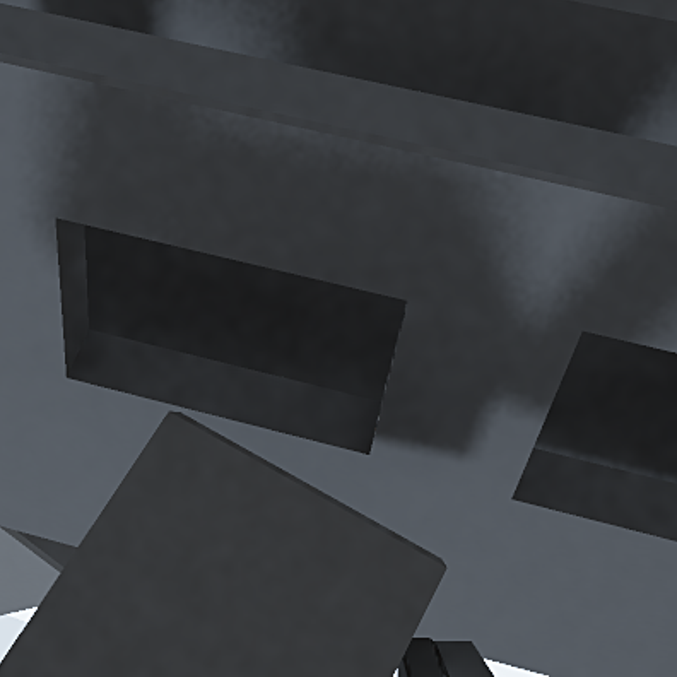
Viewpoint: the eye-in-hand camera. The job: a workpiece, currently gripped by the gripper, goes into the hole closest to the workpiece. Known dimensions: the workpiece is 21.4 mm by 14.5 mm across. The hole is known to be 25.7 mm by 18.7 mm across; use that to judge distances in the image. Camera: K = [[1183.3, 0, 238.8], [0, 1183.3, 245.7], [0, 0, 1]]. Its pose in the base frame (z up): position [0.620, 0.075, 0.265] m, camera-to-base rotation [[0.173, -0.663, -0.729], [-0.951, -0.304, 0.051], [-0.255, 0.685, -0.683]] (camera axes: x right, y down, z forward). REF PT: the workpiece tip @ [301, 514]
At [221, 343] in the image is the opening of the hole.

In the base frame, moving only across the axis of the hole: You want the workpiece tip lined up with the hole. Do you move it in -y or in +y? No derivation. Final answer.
+y

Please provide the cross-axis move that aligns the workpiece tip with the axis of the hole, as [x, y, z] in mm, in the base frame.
[4.5, 9.5, 0.0]
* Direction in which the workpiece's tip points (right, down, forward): [0.51, -0.74, 0.45]

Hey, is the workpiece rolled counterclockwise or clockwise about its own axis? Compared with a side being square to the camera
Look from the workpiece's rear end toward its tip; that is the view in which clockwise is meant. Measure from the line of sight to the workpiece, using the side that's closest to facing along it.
Counterclockwise
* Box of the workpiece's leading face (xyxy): [180, 411, 441, 609]

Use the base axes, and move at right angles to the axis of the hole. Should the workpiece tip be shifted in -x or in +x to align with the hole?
+x
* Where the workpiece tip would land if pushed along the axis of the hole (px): [327, 414]
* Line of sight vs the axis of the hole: 52°

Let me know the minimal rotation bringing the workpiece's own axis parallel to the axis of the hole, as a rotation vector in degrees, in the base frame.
[14, 14, 0]

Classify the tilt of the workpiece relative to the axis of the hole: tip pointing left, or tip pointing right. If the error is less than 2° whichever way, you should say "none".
Right

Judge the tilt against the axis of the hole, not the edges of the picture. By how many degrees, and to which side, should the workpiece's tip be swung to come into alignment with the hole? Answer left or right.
14 degrees, left

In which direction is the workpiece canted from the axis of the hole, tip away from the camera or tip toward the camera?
Toward

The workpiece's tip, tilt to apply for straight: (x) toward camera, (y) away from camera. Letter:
y

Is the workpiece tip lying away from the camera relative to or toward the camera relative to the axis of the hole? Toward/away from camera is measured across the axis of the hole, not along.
Away

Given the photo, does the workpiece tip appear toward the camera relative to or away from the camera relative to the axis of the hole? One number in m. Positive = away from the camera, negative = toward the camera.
0.005
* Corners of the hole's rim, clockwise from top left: [55, 217], [408, 300], [369, 455], [66, 377]

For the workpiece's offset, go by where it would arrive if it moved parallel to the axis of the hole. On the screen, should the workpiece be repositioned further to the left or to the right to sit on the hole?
It should be repositioned further to the left.

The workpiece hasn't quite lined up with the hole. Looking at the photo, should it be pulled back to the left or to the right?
It should be pulled back to the left.
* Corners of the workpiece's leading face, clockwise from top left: [180, 411], [441, 558], [413, 609], [185, 477]

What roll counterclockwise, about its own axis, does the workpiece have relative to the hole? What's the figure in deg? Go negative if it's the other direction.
-2

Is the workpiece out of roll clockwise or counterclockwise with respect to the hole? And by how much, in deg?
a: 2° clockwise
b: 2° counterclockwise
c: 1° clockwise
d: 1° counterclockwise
a
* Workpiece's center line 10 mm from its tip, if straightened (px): [268, 639]

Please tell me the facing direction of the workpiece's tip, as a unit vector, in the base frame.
[0.25, -0.24, -0.94]
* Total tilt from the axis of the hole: 20°
